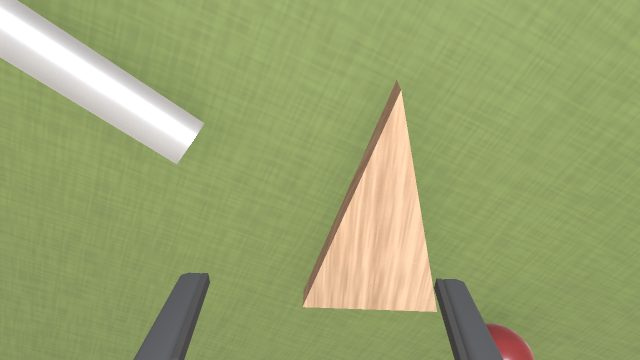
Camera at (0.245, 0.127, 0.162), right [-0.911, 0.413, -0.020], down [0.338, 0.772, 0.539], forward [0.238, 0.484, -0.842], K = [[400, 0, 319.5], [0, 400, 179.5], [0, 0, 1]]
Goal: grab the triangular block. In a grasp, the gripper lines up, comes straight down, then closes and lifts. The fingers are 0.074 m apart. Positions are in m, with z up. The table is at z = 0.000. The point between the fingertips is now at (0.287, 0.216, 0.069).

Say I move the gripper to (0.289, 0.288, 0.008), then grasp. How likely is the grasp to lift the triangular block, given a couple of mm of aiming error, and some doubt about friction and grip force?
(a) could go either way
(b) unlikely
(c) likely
c
